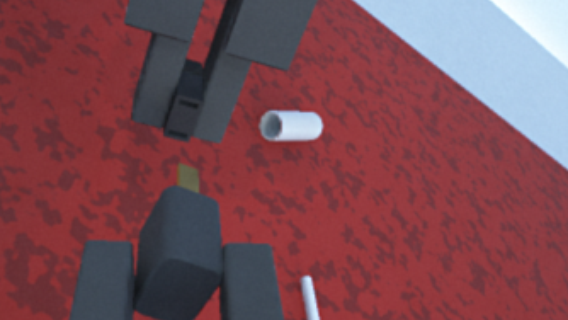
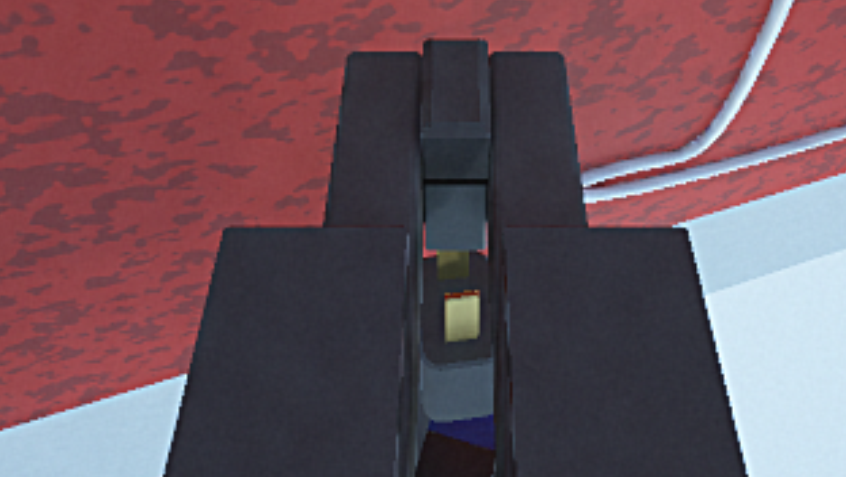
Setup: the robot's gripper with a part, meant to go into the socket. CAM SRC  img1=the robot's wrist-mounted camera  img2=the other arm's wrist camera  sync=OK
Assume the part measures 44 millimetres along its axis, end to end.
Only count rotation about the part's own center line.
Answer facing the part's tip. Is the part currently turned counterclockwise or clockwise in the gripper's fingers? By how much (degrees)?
24 deg counterclockwise

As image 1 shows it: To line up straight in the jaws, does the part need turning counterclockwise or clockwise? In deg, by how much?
24 deg counterclockwise

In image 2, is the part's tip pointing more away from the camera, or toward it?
toward

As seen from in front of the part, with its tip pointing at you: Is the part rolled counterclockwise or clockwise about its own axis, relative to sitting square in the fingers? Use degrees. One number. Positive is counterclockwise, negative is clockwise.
+24

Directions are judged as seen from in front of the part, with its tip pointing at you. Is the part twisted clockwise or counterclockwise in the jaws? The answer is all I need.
counterclockwise
